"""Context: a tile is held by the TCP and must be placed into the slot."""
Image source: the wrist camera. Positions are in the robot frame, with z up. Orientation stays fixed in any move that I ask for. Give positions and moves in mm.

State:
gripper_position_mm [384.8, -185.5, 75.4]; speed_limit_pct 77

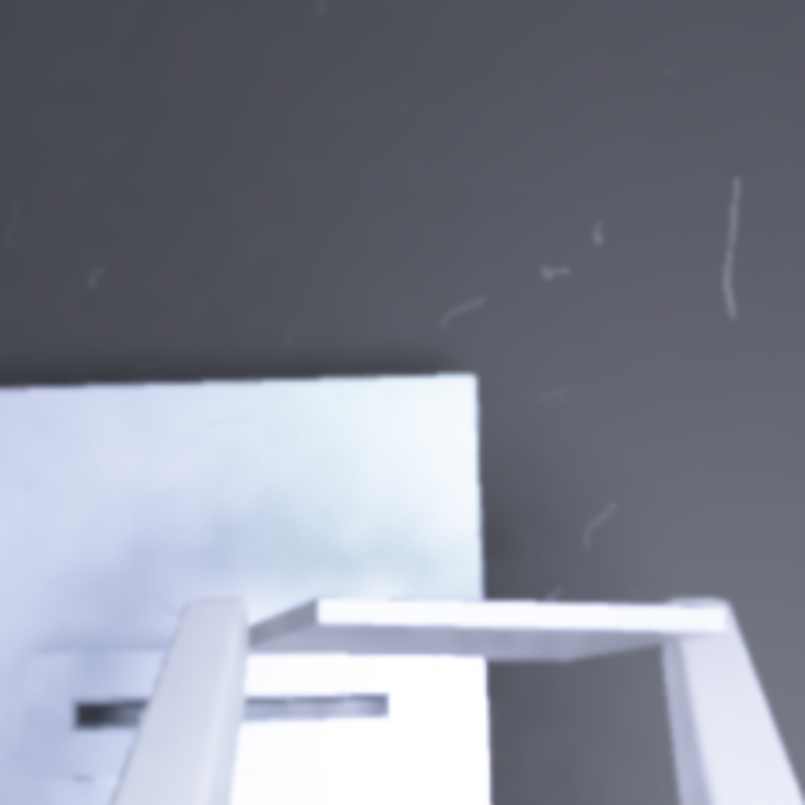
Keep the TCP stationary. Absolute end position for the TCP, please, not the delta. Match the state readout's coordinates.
[384.8, -185.5, 75.4]
